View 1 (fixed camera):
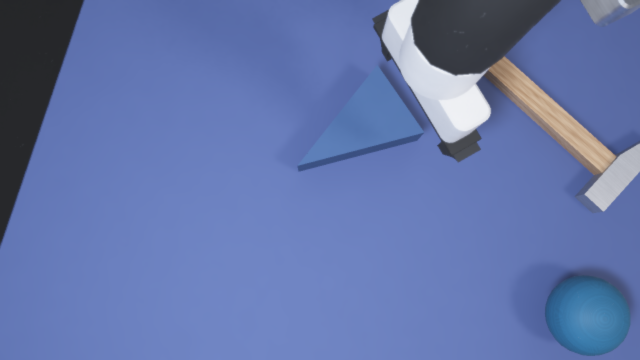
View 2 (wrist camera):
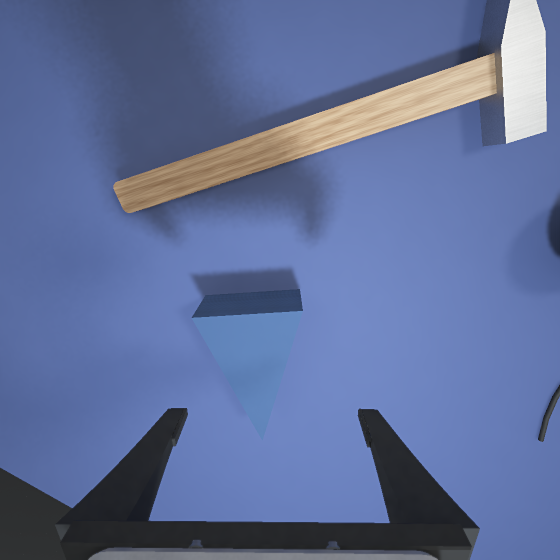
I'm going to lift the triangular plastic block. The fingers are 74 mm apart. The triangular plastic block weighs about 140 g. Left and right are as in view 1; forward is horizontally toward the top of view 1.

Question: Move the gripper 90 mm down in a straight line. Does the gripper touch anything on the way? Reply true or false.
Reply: true
